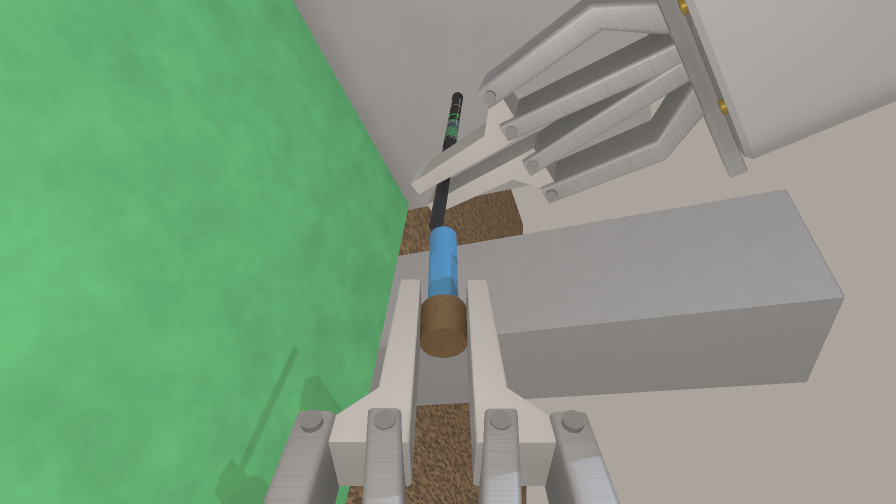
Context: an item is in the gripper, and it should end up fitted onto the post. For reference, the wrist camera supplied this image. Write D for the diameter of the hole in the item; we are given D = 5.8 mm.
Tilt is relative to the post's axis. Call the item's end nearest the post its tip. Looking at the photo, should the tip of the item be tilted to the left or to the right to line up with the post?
To the right.

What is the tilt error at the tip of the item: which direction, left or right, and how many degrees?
Left, 5°

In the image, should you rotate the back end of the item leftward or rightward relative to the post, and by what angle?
Leftward, 5°

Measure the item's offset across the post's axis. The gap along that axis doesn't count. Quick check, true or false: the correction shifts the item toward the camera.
False

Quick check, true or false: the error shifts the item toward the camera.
True

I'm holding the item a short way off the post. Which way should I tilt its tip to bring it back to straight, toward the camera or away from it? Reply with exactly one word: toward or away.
away

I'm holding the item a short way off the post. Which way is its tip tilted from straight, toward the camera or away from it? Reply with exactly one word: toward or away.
toward

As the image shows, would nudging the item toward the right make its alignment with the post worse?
Yes

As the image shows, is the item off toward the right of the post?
Yes

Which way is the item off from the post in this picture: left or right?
right
